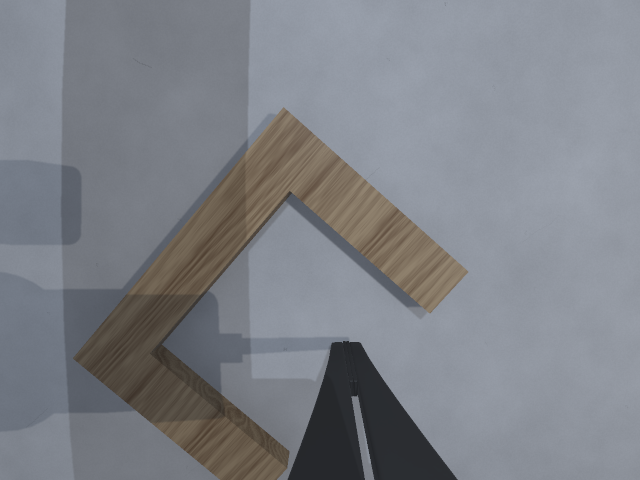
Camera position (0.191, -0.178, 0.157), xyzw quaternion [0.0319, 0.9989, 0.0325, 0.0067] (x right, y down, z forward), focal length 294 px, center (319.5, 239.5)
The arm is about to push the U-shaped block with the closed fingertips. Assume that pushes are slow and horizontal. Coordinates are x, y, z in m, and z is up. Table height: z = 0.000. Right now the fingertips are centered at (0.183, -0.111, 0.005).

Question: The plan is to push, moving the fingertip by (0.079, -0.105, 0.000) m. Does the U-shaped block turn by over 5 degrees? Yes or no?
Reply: Yes

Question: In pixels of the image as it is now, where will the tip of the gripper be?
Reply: (178, 154)
